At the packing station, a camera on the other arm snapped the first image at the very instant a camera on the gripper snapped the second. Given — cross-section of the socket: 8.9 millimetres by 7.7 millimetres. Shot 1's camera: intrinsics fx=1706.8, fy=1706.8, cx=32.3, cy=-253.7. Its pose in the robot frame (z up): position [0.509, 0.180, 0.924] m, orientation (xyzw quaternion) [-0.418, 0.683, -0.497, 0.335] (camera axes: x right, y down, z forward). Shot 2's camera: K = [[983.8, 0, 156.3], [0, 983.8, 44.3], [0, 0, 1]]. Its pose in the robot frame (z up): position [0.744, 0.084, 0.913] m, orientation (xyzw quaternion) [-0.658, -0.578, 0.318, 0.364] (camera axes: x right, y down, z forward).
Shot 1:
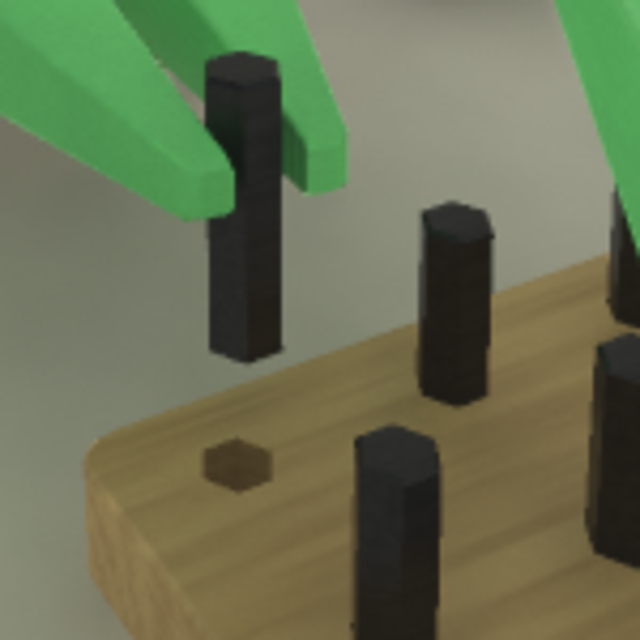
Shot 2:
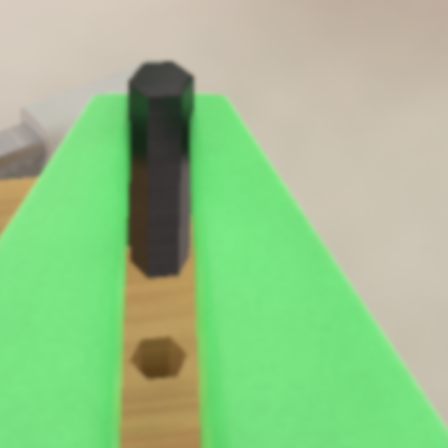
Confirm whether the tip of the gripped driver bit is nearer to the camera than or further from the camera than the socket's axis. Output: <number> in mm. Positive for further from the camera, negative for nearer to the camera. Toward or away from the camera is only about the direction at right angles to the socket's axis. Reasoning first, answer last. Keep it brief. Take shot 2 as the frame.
Shot 2: leading end at (159, 261), socket at (158, 357)
Shot 1: leading end at (245, 342), socket at (237, 464)
Let g be the gap along the axis, d the offset away from shot 2's camera, and s the offset to the right in shot 2
s ≈ 0.1 mm
In shot 2 it looks 13.2 mm out along the axis: 0.64 g + 0.76 d = 13.2
In shot 1 it looks 12.0 mm out along the axis: 0.77 g - 0.58 d - 0.25 s = 12.0
Solving: g = 17.6 mm, d = 2.6 mm
Answer: +2.6
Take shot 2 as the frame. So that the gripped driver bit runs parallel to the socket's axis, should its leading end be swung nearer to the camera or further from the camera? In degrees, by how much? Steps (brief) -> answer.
If it were straight, the gripped driver bit would be seen about 45° from end-on
It's seen about 45° from end-on
Its rear end leans 45 - 45 = 0°
Answer: 0°
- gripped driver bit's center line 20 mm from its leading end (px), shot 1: (243, 175)
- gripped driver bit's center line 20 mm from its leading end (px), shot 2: (160, 151)
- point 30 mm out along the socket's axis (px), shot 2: (159, 207)
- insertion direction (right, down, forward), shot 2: [0.00, 0.85, 0.53]
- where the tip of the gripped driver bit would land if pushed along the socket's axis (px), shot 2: (159, 343)
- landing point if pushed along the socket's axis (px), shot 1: (246, 480)
